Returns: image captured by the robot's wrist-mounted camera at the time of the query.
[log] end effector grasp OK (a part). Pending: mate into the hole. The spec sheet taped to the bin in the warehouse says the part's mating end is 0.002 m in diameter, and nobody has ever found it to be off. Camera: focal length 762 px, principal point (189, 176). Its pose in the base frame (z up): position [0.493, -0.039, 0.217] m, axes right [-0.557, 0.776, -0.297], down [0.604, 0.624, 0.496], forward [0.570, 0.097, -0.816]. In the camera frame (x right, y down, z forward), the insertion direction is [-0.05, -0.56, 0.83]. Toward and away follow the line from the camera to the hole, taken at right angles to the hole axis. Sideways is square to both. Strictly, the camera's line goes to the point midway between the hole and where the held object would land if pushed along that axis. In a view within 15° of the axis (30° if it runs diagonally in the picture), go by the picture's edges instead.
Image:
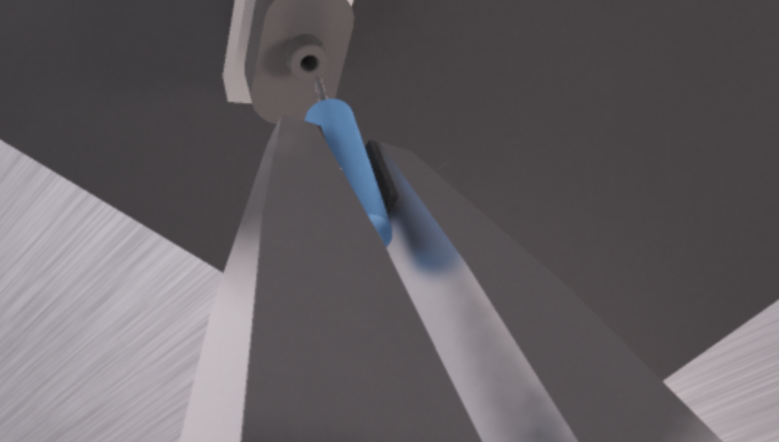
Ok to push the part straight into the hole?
Not yet. Swing the part's tail end 4° right, pivoting on its leading end. Then push it straight in.

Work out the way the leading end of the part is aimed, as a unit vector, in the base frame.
[0.11, -0.29, -0.95]

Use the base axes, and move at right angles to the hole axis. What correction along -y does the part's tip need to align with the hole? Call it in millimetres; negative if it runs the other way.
1

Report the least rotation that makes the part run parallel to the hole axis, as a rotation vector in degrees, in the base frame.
[-1, -3, 1]
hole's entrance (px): (309, 64)
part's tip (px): (316, 75)
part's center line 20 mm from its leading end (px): (328, 119)
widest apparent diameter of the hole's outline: 18 px
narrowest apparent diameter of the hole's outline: 16 px
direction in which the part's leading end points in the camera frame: [-0.01, -0.59, 0.81]
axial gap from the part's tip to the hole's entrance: 6 mm
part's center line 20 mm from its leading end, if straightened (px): (333, 116)
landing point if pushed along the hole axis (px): (311, 65)
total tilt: 4°
